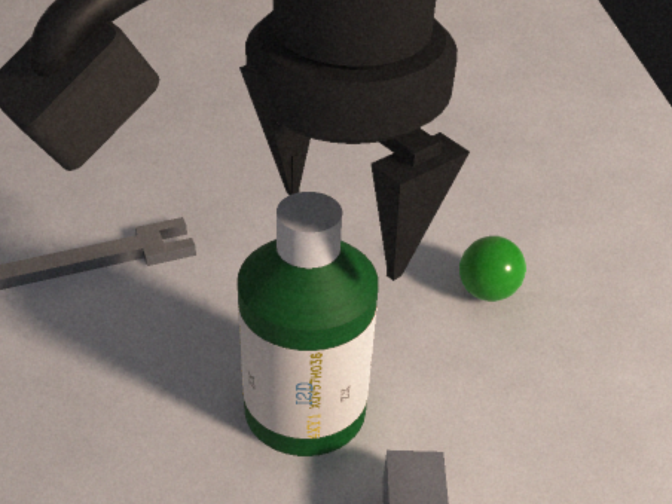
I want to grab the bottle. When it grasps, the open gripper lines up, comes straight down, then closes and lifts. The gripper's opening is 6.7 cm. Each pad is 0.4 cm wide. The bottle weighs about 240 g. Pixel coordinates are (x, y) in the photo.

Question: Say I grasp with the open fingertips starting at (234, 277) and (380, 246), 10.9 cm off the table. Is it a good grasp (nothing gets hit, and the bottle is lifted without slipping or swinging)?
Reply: Yes.
